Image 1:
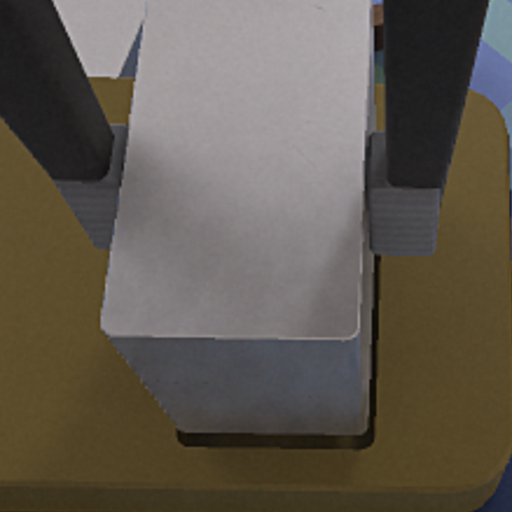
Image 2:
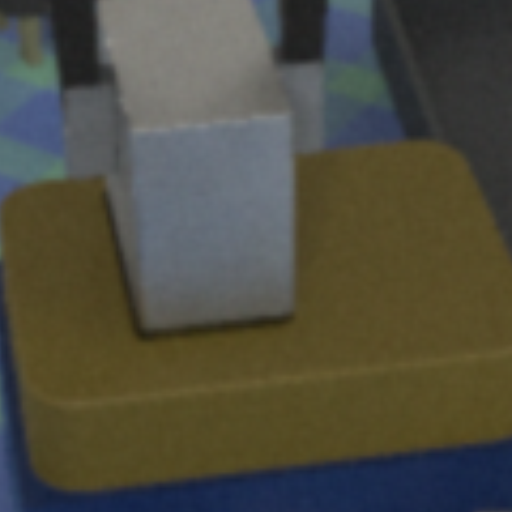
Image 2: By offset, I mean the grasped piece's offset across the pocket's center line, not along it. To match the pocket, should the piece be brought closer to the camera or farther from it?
Farther

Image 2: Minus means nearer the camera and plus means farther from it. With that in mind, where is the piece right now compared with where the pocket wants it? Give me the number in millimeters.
-1.0 mm

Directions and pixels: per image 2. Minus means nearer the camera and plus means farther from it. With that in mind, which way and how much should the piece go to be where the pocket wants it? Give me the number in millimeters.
+1.0 mm
